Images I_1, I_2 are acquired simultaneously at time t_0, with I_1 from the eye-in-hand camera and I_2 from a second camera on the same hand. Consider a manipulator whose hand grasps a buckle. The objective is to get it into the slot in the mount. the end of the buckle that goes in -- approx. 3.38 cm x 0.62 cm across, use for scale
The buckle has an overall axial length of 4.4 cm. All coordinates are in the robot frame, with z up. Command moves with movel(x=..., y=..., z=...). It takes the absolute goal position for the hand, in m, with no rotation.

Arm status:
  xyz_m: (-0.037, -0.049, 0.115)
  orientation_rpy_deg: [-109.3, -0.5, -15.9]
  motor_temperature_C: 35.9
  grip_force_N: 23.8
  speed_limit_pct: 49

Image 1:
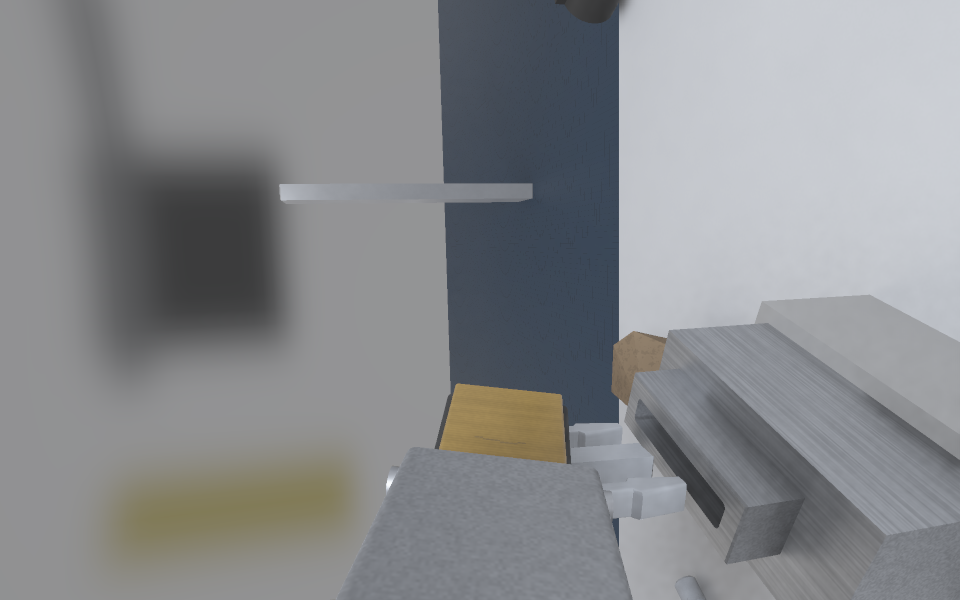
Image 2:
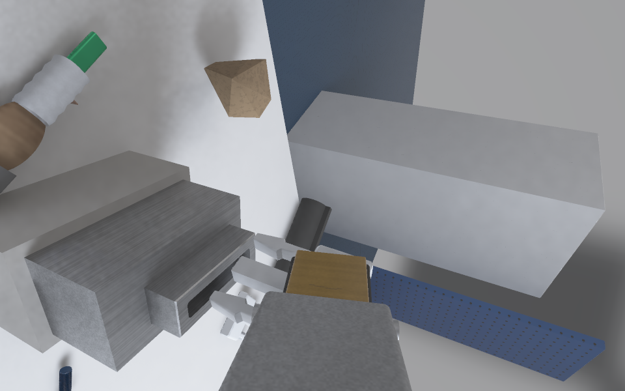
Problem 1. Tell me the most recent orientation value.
[-109.3, -0.5, -15.9]

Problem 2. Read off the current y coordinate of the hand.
-0.049 m

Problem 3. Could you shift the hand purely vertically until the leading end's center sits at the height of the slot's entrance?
movel(x=-0.037, y=-0.049, z=0.111)
